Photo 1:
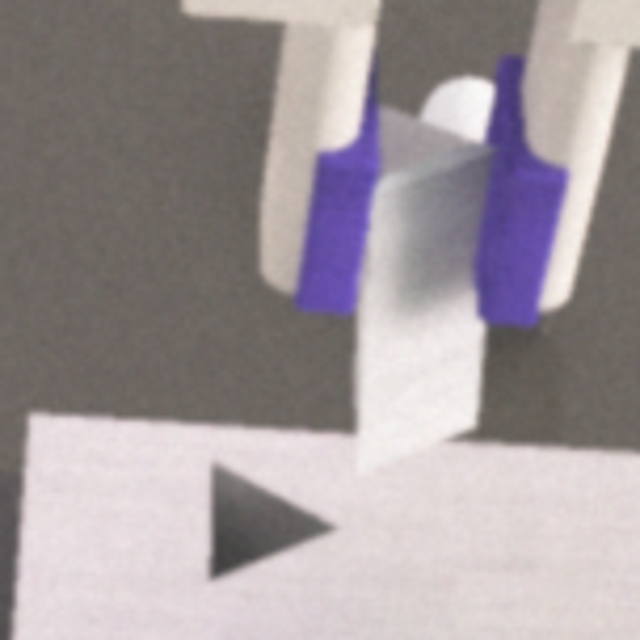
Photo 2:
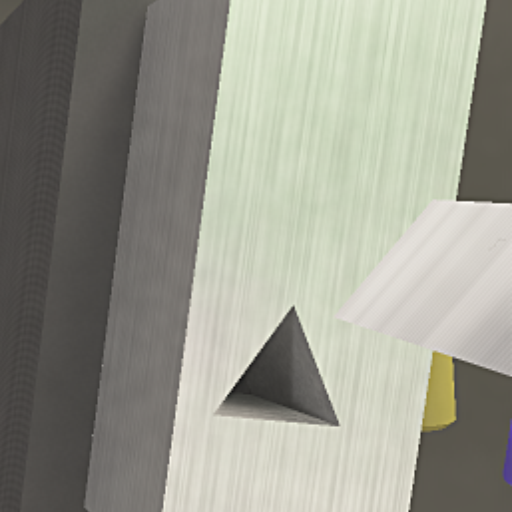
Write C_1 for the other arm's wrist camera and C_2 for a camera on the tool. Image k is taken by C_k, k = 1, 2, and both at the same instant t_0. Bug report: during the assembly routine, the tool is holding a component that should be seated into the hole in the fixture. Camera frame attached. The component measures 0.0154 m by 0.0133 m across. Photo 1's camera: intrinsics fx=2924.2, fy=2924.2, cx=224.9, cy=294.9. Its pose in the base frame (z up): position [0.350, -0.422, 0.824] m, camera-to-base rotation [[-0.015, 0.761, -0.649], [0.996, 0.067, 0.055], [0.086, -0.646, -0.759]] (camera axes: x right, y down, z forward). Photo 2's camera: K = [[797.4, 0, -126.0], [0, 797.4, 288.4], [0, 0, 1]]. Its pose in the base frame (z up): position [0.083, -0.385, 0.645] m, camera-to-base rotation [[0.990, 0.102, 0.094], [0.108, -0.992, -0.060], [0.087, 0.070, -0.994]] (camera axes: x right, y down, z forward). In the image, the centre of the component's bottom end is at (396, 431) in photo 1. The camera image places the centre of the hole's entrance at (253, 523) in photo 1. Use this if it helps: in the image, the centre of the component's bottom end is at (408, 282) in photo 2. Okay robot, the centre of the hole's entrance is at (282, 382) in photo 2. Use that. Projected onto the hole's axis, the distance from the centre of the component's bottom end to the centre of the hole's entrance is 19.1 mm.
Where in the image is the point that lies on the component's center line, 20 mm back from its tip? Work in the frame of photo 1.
(403, 303)
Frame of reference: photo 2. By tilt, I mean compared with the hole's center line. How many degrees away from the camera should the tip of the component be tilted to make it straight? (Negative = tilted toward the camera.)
-6°
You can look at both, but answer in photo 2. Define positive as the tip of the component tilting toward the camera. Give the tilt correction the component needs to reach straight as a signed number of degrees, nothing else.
6
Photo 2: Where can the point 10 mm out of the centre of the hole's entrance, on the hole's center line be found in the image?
(332, 398)
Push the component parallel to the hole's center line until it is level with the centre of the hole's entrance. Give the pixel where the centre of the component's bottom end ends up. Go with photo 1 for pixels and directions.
(375, 530)
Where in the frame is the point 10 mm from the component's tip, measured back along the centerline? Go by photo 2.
(476, 297)
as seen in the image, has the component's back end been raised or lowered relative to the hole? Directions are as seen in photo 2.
it's been lowered.
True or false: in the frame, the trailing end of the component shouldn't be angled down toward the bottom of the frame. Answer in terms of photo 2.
True
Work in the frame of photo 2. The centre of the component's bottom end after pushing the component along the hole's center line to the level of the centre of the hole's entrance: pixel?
(298, 273)
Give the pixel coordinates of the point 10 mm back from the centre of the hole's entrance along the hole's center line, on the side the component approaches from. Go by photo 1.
(261, 472)
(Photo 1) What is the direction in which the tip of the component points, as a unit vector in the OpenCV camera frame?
[0.00, 0.73, 0.69]
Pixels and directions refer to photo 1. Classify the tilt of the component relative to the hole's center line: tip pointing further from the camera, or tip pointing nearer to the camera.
Nearer
